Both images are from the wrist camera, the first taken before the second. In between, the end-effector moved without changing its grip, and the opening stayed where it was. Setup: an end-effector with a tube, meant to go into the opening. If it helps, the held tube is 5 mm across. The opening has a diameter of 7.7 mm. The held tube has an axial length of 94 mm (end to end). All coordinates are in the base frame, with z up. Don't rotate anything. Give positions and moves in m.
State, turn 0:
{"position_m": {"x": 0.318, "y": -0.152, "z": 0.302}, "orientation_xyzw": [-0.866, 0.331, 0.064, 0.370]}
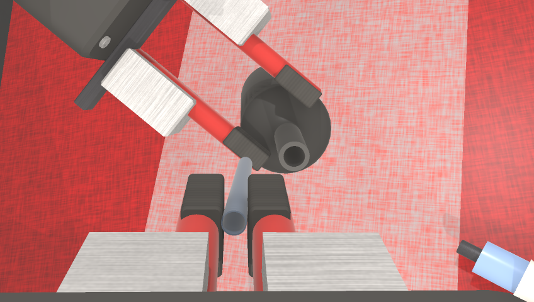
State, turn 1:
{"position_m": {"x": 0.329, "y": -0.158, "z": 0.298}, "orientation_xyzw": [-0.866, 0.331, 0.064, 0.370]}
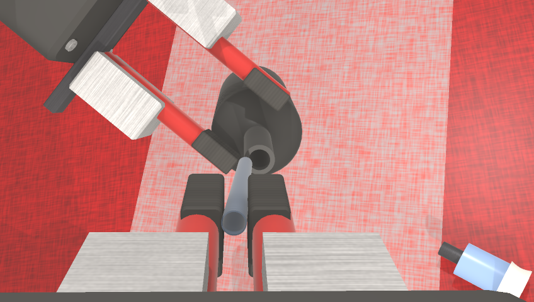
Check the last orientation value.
[-0.866, 0.331, 0.064, 0.370]
